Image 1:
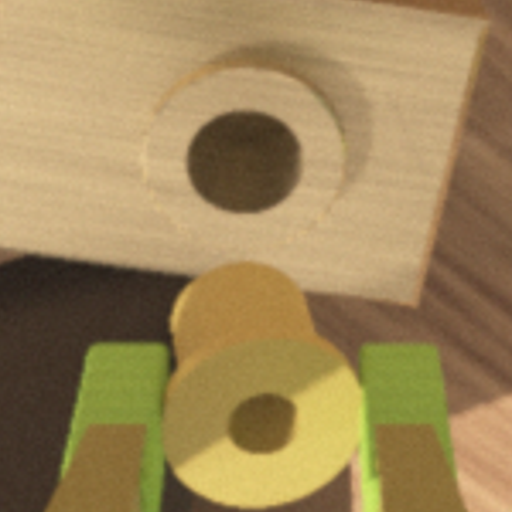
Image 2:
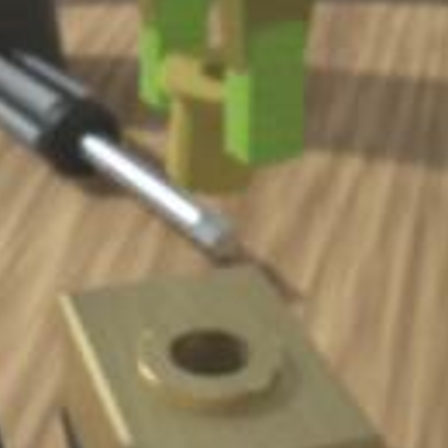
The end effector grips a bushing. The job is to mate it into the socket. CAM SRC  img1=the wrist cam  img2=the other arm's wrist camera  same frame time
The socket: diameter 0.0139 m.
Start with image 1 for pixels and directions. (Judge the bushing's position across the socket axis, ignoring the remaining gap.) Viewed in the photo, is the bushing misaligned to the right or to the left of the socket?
Left

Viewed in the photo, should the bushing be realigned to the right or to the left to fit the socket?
Right

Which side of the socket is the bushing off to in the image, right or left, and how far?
Left, 0.7 mm

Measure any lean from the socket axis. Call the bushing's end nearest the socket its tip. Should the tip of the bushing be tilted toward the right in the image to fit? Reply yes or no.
yes

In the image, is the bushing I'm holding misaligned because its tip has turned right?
No

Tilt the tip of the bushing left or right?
Right
